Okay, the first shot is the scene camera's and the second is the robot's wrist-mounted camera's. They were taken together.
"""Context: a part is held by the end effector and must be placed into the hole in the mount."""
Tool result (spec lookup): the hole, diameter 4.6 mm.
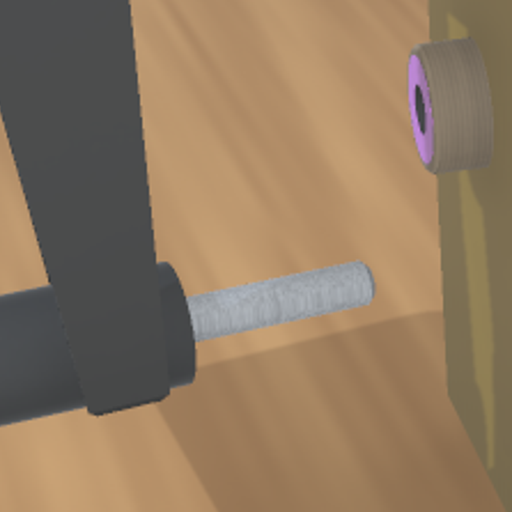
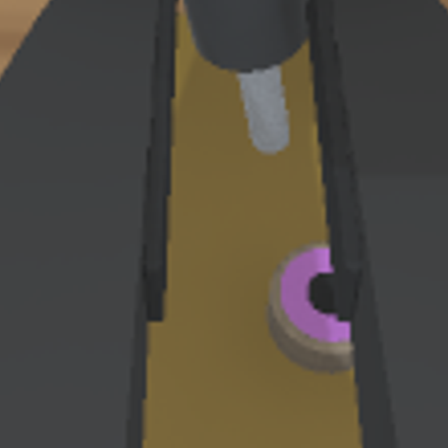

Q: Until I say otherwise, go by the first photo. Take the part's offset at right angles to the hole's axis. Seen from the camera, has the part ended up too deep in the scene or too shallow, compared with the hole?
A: Too shallow
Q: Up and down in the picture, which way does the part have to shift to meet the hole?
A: Up
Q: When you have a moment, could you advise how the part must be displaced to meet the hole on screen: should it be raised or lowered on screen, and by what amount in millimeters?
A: Raised, 14.6 mm
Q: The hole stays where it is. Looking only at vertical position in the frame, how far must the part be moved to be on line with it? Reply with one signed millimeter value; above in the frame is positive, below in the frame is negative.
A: +14.6 mm
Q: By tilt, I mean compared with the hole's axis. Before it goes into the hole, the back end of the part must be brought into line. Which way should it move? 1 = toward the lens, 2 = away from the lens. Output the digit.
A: 2
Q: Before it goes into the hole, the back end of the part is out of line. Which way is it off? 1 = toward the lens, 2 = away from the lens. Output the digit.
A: 1
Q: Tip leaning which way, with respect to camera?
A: Away from the camera.
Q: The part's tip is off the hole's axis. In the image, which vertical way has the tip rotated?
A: Up
